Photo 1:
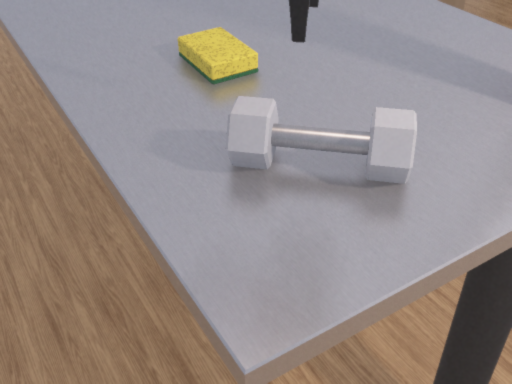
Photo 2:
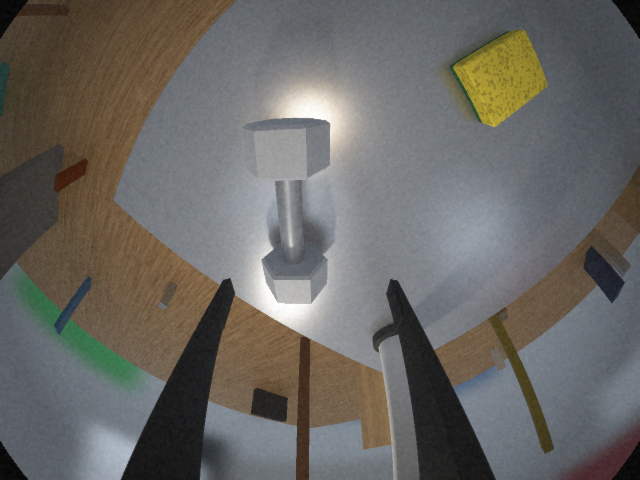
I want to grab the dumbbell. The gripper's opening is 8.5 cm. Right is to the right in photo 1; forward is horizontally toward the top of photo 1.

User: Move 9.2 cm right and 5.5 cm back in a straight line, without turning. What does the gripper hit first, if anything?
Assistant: Nothing
